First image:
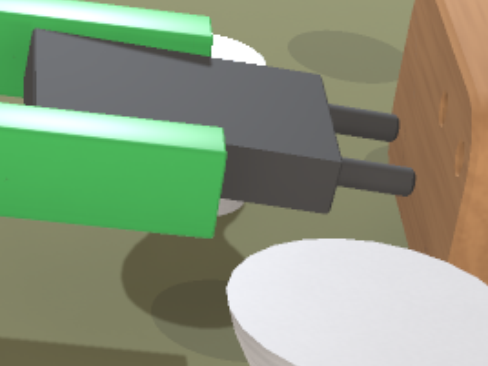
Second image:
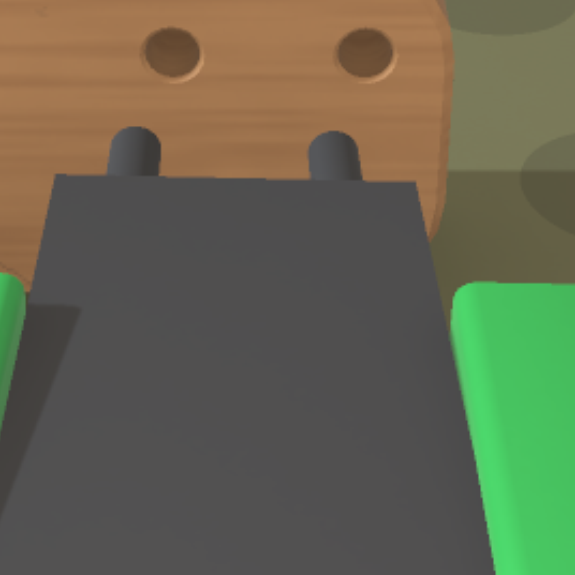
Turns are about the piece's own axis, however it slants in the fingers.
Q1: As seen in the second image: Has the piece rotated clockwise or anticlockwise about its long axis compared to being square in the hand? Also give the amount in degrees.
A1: 1.0° clockwise

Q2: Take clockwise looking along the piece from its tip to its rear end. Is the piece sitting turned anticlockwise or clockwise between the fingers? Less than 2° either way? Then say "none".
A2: none

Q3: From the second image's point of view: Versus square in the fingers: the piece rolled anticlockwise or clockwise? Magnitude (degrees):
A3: 1.0° clockwise
